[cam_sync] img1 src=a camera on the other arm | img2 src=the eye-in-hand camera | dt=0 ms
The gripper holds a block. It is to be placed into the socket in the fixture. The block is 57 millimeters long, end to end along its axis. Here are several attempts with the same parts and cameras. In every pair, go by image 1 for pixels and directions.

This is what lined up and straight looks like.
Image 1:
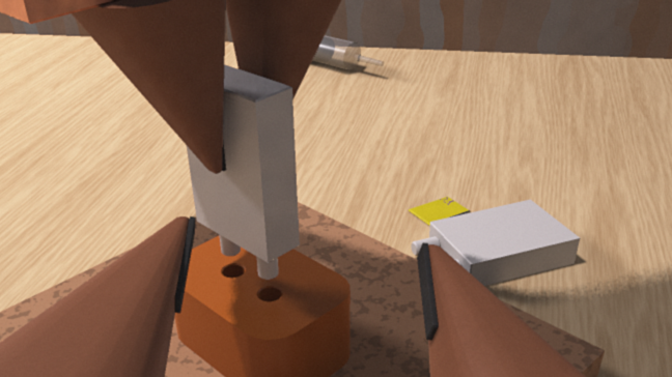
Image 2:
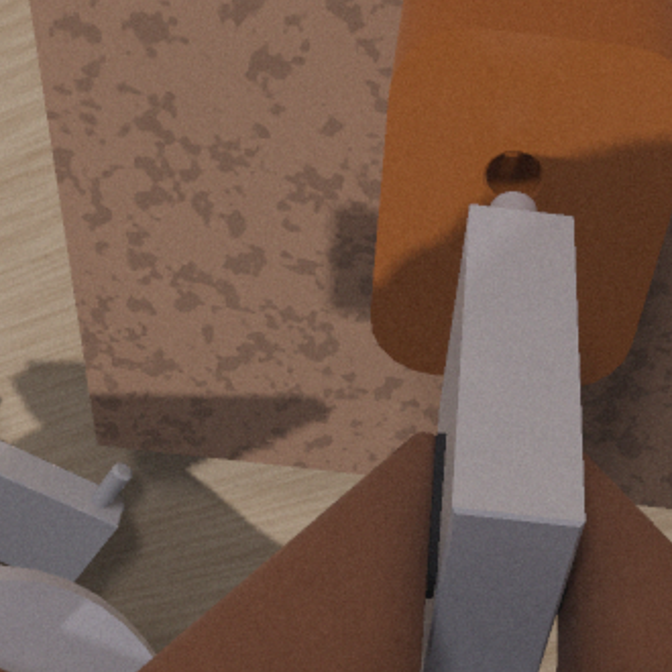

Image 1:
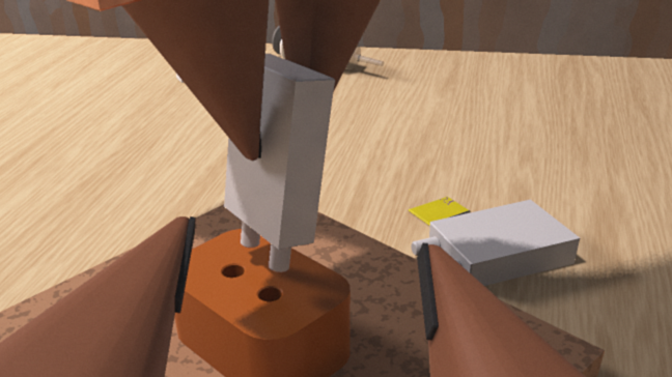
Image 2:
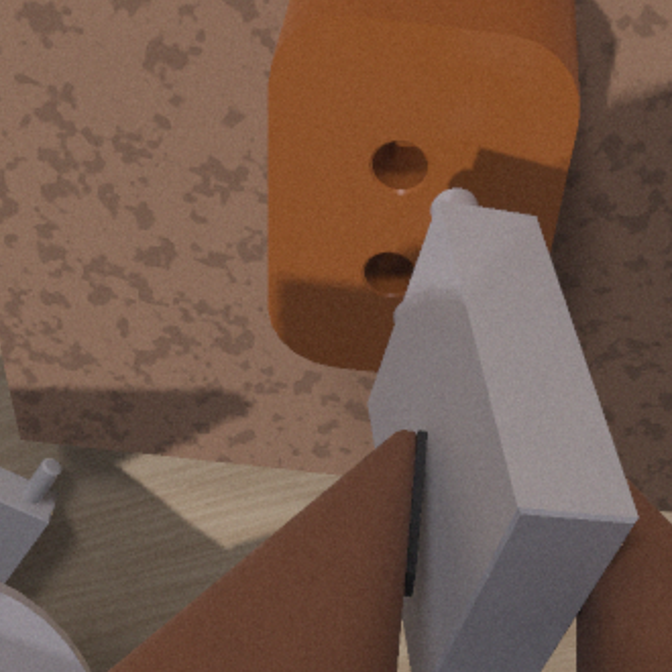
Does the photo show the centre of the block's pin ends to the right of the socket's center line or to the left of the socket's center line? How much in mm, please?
right, 5 mm
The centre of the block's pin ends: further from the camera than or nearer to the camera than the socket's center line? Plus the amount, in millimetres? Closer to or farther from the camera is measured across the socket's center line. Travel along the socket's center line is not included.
further, 3 mm
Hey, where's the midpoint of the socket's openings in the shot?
(251, 281)

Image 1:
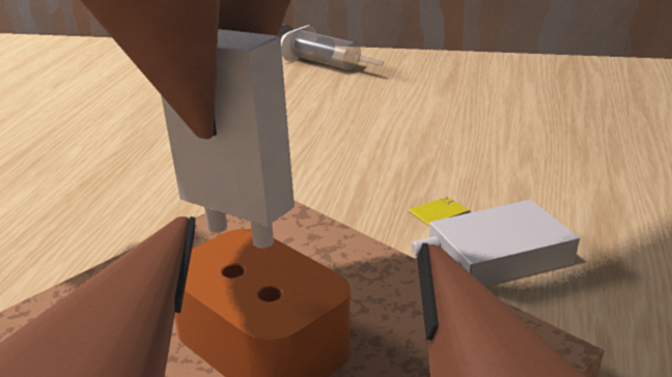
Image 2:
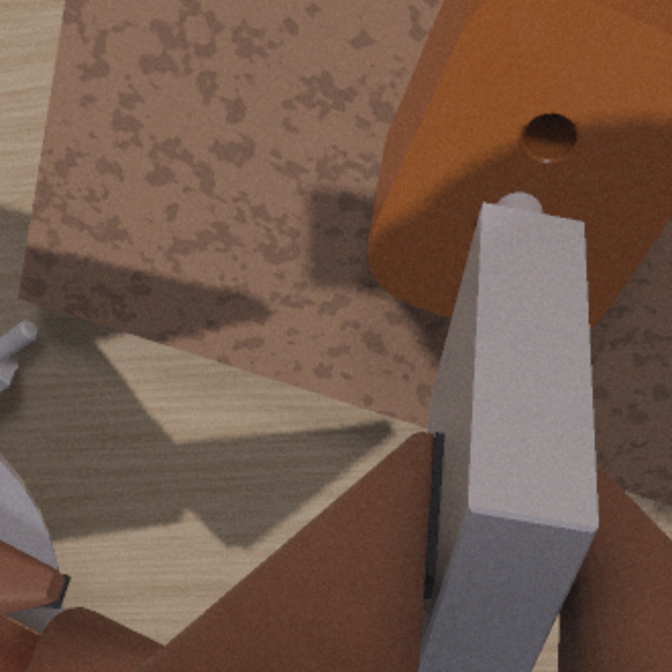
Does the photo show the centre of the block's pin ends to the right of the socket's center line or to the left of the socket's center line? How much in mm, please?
left, 2 mm
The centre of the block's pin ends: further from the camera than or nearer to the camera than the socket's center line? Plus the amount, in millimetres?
nearer, 2 mm
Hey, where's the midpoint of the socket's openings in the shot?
(251, 281)

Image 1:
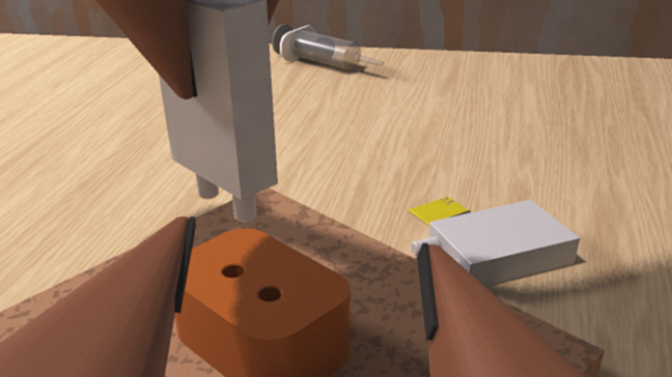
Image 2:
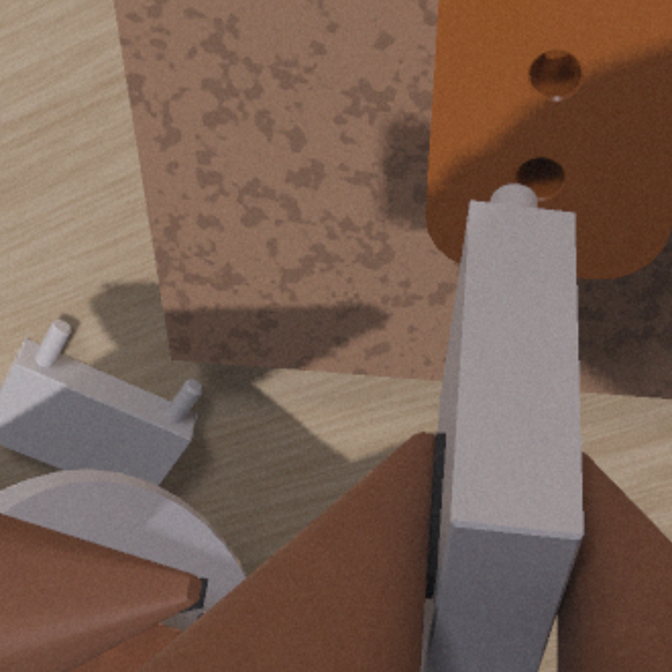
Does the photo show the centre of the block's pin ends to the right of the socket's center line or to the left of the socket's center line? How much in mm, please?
left, 5 mm
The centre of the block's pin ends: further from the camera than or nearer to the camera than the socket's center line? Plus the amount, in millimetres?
nearer, 3 mm
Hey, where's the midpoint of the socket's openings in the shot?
(251, 281)
